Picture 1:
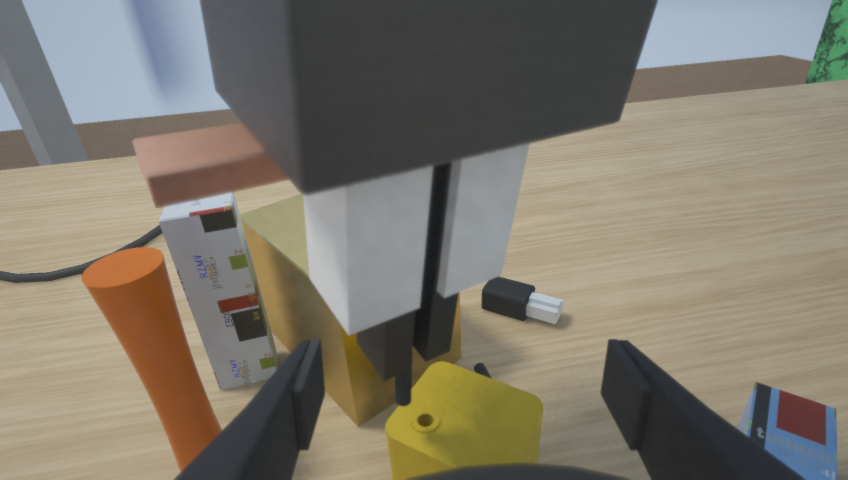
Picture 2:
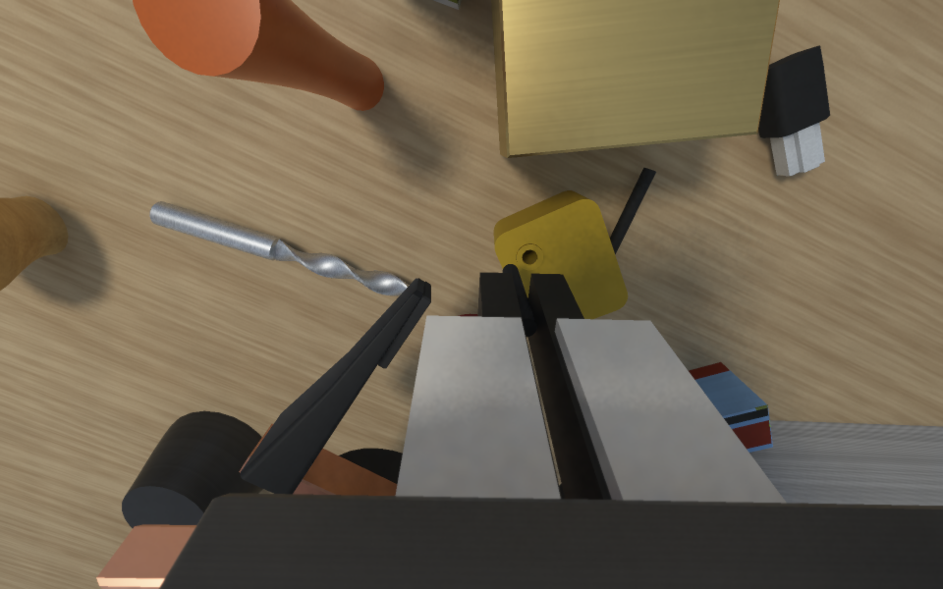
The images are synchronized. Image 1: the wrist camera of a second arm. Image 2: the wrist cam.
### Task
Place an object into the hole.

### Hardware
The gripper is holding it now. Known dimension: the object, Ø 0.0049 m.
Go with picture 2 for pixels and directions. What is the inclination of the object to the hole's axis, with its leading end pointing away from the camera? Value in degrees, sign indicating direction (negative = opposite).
-4.4
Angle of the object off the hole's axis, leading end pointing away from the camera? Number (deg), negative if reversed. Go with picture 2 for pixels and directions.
-4.4
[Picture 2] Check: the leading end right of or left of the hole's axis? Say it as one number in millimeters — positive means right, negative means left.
-7.4
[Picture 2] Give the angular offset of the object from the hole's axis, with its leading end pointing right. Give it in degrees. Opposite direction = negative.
-1.8
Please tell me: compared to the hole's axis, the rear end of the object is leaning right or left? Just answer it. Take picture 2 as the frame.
right
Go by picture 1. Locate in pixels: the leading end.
(403, 399)
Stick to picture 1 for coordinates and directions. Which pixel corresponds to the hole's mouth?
(425, 419)
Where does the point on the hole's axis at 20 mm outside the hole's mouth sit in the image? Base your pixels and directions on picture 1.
(421, 374)
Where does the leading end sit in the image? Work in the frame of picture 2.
(510, 271)
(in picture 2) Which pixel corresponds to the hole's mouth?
(529, 257)
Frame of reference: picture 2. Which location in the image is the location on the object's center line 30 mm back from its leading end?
(522, 315)
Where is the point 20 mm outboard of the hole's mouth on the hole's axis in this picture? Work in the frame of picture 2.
(536, 275)
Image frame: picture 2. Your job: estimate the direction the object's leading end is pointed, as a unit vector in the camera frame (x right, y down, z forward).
[0.00, -0.43, 0.90]
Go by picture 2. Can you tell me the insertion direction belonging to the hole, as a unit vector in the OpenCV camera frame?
[0.05, -0.37, 0.93]
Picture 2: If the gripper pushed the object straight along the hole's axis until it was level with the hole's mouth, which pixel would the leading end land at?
(508, 258)
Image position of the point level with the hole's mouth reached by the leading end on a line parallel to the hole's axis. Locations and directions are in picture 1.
(406, 432)
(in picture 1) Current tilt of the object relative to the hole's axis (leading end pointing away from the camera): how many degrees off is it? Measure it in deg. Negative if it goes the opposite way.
1.7
